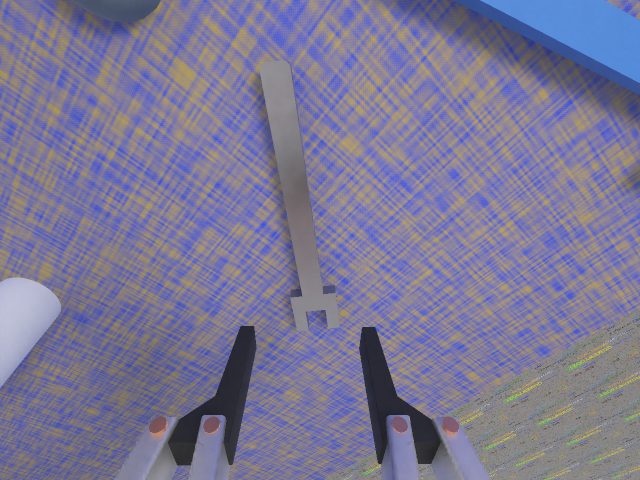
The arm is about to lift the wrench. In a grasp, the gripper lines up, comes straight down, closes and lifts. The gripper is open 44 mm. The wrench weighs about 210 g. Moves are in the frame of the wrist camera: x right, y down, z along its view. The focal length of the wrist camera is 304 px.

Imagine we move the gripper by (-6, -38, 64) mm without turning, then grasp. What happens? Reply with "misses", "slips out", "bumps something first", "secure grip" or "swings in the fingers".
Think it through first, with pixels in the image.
Open fingertips: (268, 244) and (337, 246)
Their height above the table: 13 mm
Way in: clear.
Between the pads: nothing. They close 4 mm short of it.
Answer: misses

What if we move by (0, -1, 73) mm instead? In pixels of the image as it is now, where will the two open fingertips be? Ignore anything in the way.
(278, 300) and (345, 301)

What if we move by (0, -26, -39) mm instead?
(226, 289) and (378, 291)

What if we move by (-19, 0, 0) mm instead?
(209, 337) and (314, 338)

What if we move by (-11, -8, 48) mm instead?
(253, 296) and (329, 297)
